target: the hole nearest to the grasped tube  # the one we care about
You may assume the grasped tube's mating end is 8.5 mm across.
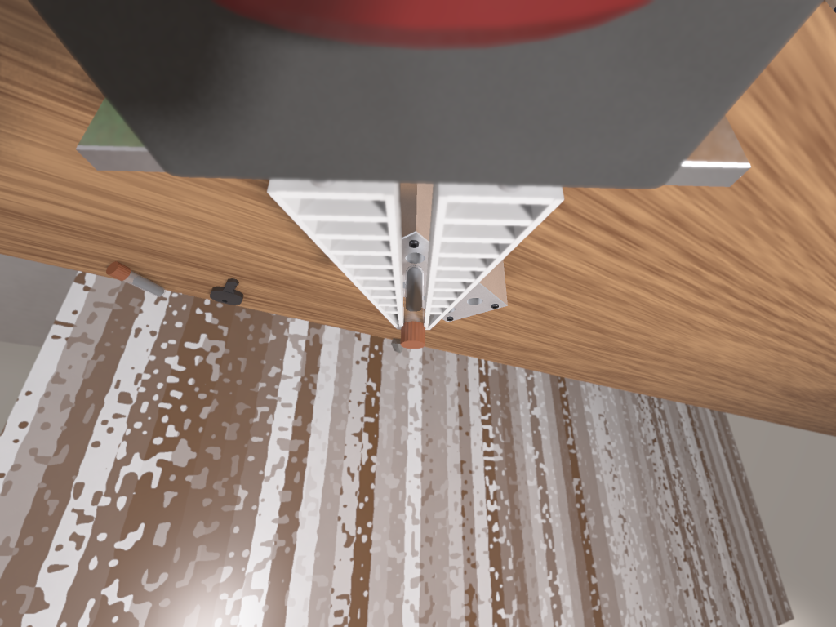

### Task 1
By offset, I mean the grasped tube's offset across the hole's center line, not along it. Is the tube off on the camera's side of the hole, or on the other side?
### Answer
the other side
